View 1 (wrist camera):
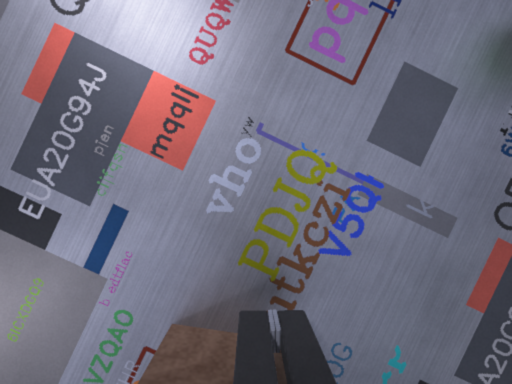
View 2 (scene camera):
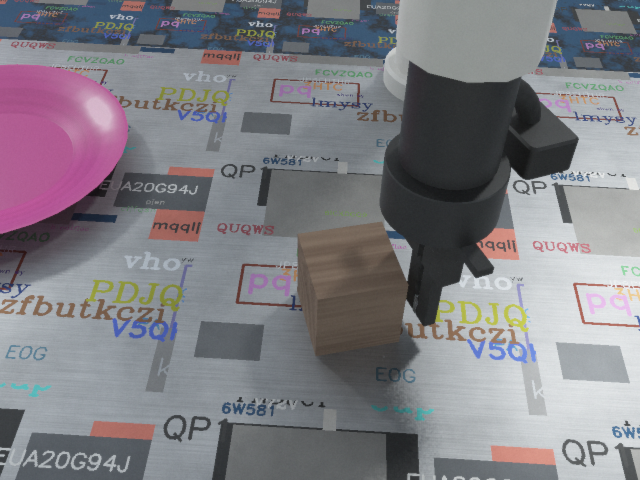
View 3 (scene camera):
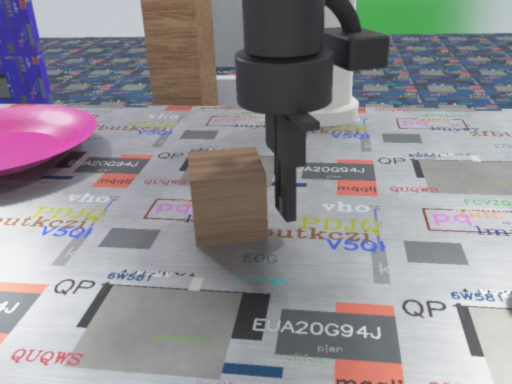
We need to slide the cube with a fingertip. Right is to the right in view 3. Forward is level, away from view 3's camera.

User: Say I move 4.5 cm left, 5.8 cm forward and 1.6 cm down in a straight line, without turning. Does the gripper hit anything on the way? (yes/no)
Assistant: yes
